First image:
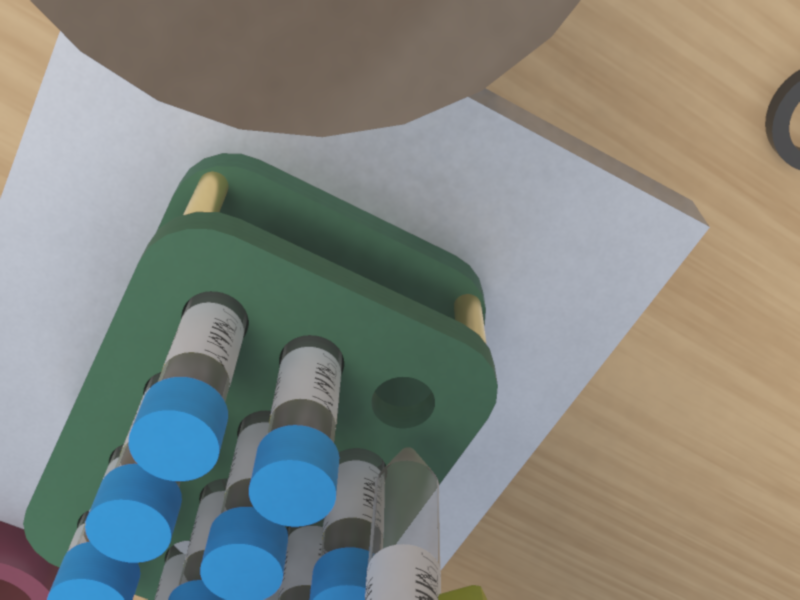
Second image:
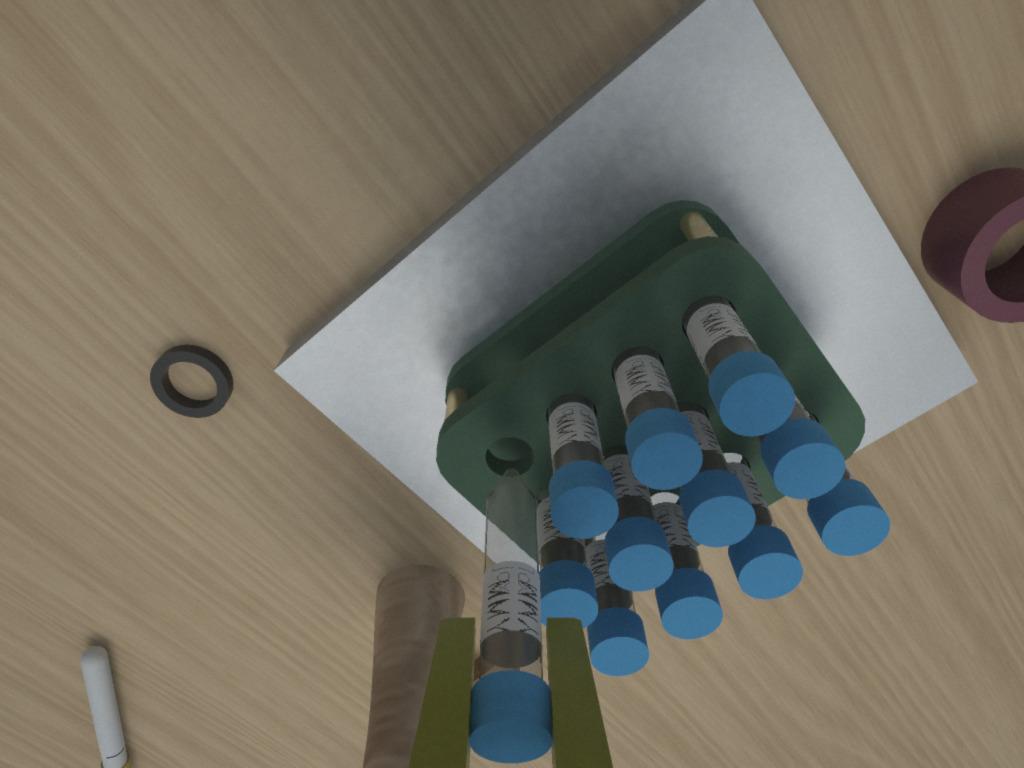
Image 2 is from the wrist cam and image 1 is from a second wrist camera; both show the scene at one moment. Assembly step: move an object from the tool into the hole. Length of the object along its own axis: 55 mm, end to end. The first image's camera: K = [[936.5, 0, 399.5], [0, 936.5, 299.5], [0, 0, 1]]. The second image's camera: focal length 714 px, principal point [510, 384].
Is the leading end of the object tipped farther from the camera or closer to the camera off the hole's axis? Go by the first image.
Farther

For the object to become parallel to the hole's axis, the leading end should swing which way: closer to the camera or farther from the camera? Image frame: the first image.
Closer

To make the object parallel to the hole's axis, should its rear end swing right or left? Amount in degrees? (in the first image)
2° right

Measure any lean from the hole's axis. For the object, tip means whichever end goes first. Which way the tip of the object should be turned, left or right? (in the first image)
It should be turned to the left.

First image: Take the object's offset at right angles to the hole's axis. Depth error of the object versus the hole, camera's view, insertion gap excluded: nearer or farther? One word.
farther

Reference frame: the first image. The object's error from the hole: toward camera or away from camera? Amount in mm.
Away from camera, 2.9 mm.

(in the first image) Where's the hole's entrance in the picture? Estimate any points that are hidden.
[403, 403]

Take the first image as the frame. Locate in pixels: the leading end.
[408, 453]

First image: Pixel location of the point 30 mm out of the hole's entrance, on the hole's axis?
[403, 534]

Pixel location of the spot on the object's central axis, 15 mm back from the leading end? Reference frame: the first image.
[406, 514]

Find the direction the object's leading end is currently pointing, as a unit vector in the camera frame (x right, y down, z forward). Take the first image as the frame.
[0.03, -0.43, 0.90]

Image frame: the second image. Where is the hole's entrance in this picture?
[509, 457]

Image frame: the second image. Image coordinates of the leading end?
[511, 472]

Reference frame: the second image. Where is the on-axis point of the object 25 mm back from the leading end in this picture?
[511, 570]

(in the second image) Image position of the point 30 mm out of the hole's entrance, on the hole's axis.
[509, 557]

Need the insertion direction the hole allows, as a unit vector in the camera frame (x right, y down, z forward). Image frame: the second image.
[0.00, -0.50, 0.86]

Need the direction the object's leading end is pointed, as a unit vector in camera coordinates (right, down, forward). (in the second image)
[0.00, -0.57, 0.82]

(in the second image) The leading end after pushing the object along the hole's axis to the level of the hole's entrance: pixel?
[511, 445]

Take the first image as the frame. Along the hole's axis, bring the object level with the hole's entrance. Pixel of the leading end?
[407, 417]
